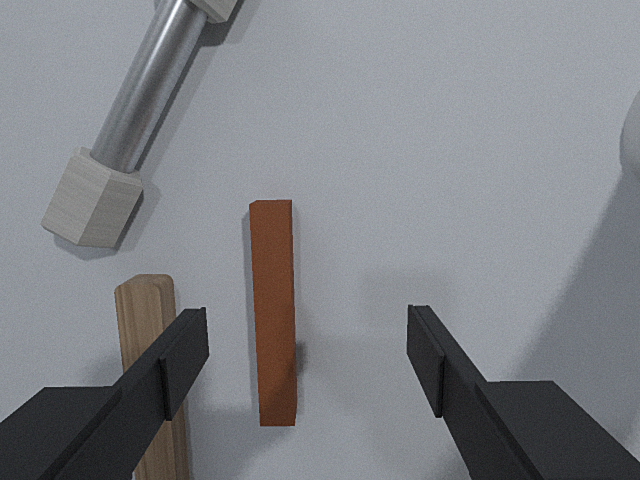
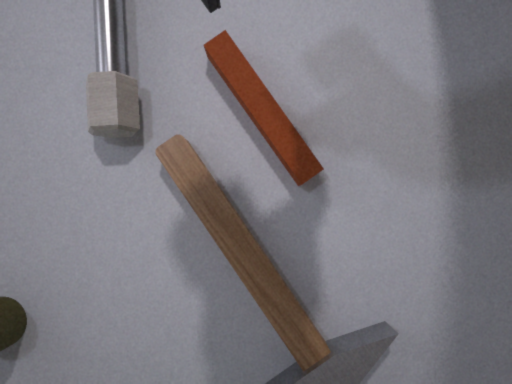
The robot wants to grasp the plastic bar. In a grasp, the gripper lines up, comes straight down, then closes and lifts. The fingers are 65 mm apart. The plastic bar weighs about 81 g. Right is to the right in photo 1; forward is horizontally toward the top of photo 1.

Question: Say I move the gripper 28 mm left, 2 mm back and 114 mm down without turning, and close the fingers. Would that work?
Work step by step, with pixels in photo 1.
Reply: Open fingertips: (215, 256) and (321, 255)
Their height above the table: 21 mm
Way in: clear.
The fingers overlap it by 6 mm from their tips.
Width at the pads: 22 mm
Once gripped, the pads press on it head-on.
Weight: about 81 g
Center of mass: (275, 313), 41 mm horizontally from the middle of where it's gripped
The pads can hold that.
Answer: Yes.
